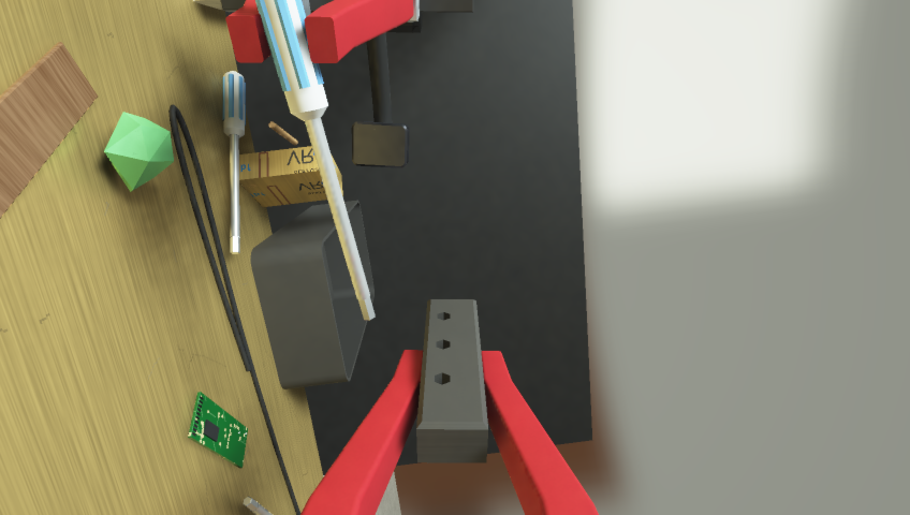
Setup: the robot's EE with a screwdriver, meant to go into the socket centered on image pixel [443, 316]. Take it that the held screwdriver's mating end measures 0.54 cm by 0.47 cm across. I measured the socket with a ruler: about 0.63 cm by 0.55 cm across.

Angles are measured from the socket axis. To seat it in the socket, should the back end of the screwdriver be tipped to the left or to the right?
right
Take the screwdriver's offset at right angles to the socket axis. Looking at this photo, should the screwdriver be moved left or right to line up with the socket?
It should be moved right.
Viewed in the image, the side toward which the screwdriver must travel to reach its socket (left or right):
Right
